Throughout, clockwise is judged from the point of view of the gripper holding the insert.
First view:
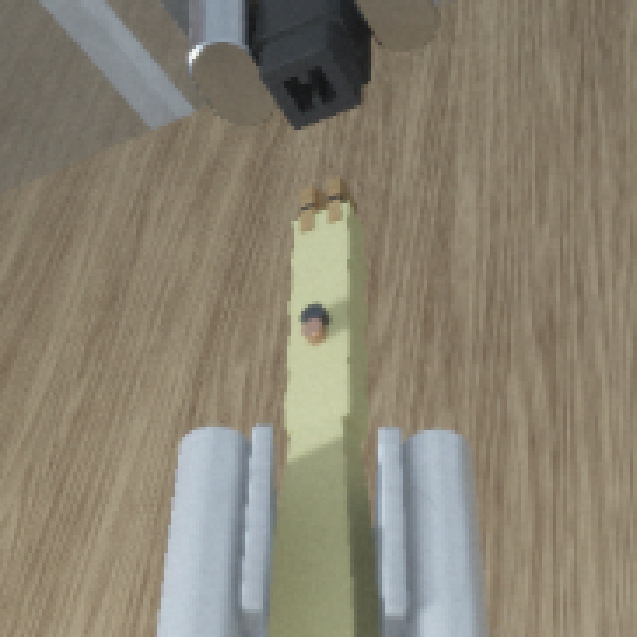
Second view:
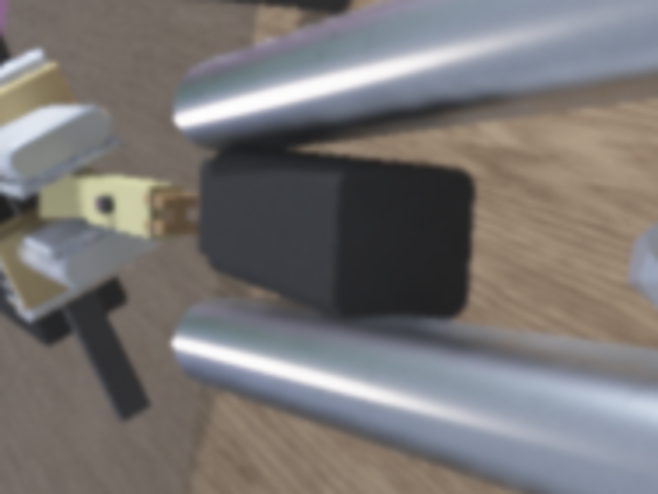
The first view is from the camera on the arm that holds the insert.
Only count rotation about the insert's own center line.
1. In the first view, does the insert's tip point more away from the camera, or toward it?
away

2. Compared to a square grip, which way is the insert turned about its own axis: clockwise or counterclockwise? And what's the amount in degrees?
counterclockwise, 25.8°
